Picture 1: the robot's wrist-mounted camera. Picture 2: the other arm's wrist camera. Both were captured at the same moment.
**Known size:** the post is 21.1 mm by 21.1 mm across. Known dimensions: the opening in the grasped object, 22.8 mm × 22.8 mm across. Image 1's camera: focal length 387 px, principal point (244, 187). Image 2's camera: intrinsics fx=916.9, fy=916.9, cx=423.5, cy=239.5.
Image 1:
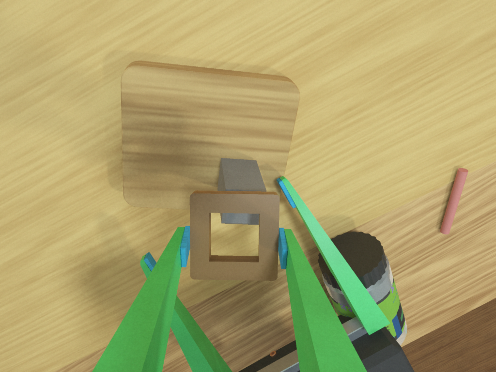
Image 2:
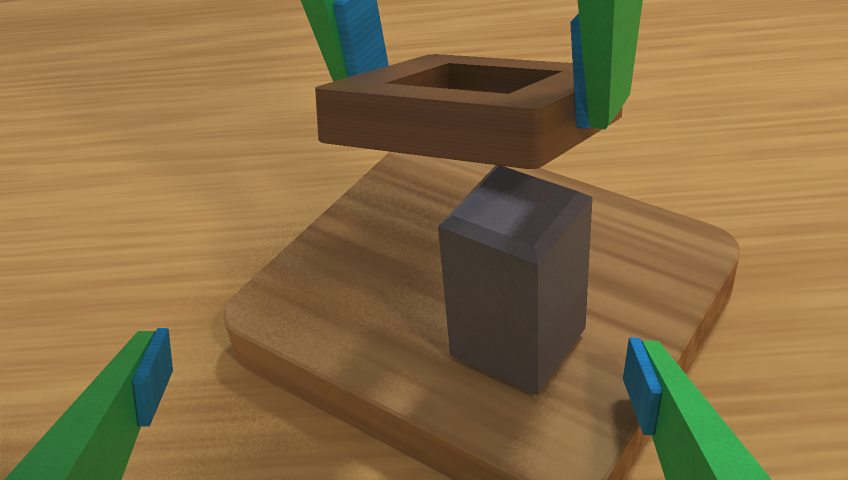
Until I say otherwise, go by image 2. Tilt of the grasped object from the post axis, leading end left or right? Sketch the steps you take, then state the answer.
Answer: Leading end at (475, 129)
10 mm back along its center line: (475, 71)
If it were straight, that would be at (473, 80)
The difference has a component of 2.5 px right
At about 5.93 px/mm, that's 2.5 / 5.93 = 0.4 mm
Its back end leans asin(0.4 / 10) = 2° that way, so its leading end points left
Answer: Left

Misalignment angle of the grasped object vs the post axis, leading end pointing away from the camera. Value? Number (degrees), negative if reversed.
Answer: -22

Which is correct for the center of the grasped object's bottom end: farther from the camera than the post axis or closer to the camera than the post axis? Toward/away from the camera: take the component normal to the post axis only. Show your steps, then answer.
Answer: Image 2: leading end at (475, 129), post at (515, 203)
Image 1: leading end at (234, 232), post at (244, 209)
Let g be the gap along the axis, d the offset away from image 2's camera, and s the offset to the right in image 2
s ≈ -6.6 mm
In image 2 it looks 13.1 mm out along the axis: 0.76 g + 0.64 d + 0.02 s = 13.1
In image 1 it looks 9.8 mm out along the axis: 0.55 g - 0.81 d - 0.21 s = 9.8
Solving: g = 16.6 mm, d = 0.9 mm
Answer: Farther

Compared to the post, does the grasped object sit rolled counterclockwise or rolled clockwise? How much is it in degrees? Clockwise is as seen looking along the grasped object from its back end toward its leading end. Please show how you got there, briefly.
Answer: Across its leading end, its midline runs from (378, 118) to (585, 140)
Matched to the post, that would run from (384, 116) to (581, 143)
So it's rolled about 6° counterclockwise
Answer: 6° counterclockwise

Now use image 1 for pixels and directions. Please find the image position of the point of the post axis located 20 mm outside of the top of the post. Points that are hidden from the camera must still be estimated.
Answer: (249, 232)

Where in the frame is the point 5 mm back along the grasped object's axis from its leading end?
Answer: (234, 235)

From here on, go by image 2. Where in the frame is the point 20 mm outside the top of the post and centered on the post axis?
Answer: (513, 113)

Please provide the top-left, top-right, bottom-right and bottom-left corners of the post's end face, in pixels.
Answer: (499, 164), (578, 191), (533, 245), (452, 215)

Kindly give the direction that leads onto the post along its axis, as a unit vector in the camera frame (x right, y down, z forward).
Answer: [0.08, 0.74, 0.67]

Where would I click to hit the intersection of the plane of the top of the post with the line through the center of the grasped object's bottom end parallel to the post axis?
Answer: (479, 201)

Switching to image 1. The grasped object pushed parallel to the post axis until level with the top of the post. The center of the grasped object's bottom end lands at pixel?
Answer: (231, 213)

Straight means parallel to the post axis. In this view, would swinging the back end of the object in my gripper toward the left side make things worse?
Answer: Yes
